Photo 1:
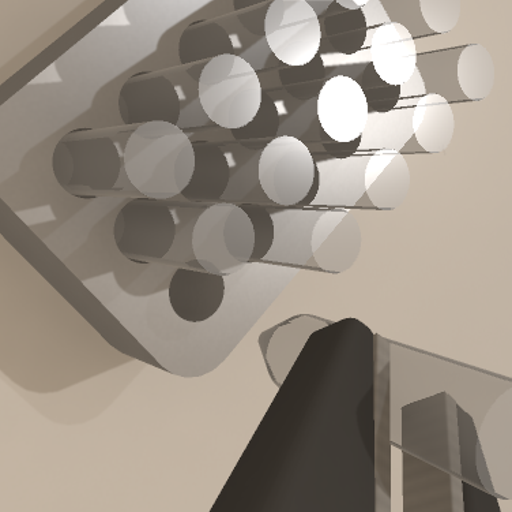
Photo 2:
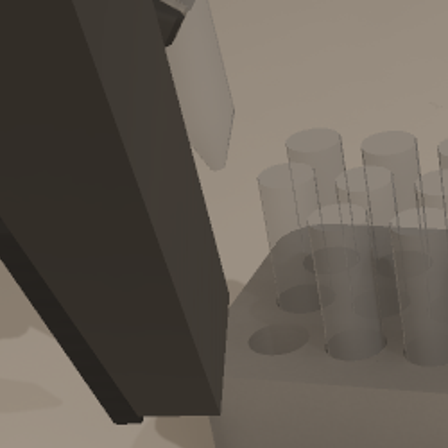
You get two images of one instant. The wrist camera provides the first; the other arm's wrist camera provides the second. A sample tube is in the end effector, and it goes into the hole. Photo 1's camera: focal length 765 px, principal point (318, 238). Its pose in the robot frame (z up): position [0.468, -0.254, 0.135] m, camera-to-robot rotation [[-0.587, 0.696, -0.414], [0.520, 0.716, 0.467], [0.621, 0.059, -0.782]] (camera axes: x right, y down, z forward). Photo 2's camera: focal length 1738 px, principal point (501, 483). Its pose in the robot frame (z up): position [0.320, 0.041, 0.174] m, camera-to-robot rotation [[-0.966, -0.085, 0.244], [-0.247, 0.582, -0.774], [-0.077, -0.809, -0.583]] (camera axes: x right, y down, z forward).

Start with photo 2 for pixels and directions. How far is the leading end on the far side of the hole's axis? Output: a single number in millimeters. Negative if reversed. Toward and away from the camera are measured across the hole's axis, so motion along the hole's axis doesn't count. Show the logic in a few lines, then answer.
Photo 2: leading end at (217, 167), hole at (278, 339)
Photo 1: leading end at (266, 339), hole at (197, 290)
Let g be the gap along the axis, d the offset away from photo 2's camera, and s the offset to the right in photo 2
s ≈ -4.9 mm
In photo 2 it looks 29.4 mm out along the axis: 0.87 g + 0.5 d = 29.4
In photo 1 it looks 10.3 mm out along the axis: 0.5 g - 0.86 d + 0.1 s = 10.3
Solving: g = 30.7 mm, d = 5.3 mm
So: 5.3
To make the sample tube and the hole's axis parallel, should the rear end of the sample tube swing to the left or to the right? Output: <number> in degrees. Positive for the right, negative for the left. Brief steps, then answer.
Leading end at (217, 167)
20 mm back along its center line: (188, 50)
If it were straight, that would be at (196, 52)
The difference has a component of 7.5 px to the left
At about 6.35 px/mm, that's 7.5 / 6.35 = 1.2 mm
Its rear end leans asin(1.2 / 20) = 3° that way, so its leading end points to the right
So: 3
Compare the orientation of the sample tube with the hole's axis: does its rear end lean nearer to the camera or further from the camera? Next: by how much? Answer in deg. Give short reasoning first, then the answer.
Leading end at (217, 167)
20 mm back along its center line: (188, 50)
If it were straight, that would be at (196, 52)
The difference has a component of 3.8 px further from the camera
At about 2.3 px/mm, that's 3.8 / 2.3 = 1.7 mm
Its rear end leans asin(1.7 / 20) = 5° that way, so its leading end points nearer to the camera
So: 5° further
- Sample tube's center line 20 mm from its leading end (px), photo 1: (353, 375)
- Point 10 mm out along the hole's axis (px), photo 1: (228, 297)
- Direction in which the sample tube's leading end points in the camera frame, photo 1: [-0.54, -0.09, 0.84]
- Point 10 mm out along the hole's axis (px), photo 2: (270, 288)
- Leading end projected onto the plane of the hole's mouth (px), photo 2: (247, 328)
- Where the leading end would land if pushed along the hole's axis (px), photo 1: (159, 309)
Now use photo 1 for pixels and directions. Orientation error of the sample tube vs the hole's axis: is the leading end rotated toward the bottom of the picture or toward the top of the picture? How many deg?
3° up
